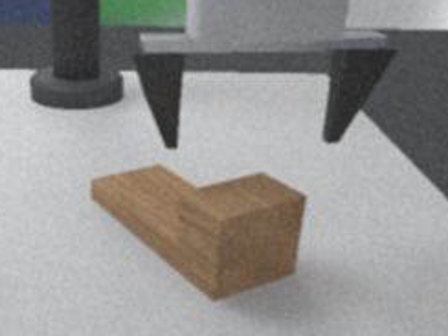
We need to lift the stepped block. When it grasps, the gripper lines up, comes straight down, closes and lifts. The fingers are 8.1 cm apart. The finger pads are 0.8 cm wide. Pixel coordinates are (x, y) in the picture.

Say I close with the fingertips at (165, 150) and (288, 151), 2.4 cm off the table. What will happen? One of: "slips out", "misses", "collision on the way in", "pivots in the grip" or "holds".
misses
